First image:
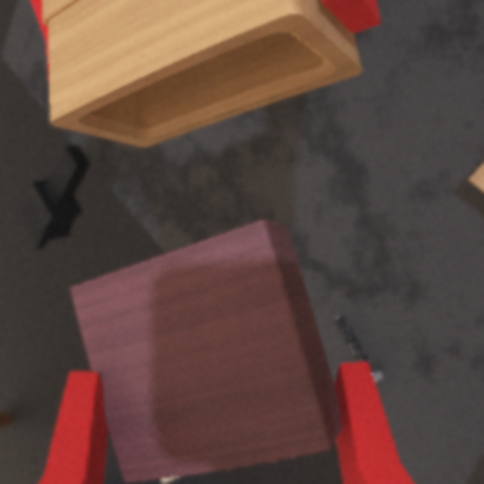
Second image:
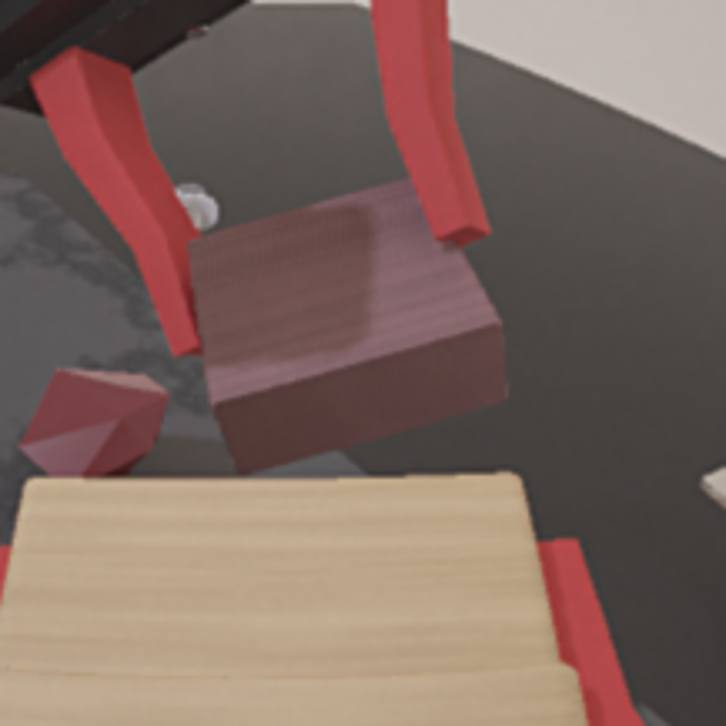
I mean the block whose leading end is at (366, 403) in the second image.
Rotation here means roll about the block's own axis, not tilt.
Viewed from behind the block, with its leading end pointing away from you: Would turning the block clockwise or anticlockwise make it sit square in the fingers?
Clockwise
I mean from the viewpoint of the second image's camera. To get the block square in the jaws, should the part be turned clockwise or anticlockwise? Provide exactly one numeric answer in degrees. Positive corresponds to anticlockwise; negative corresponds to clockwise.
22
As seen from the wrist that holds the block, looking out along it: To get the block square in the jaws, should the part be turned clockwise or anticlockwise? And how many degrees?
Clockwise, 22°
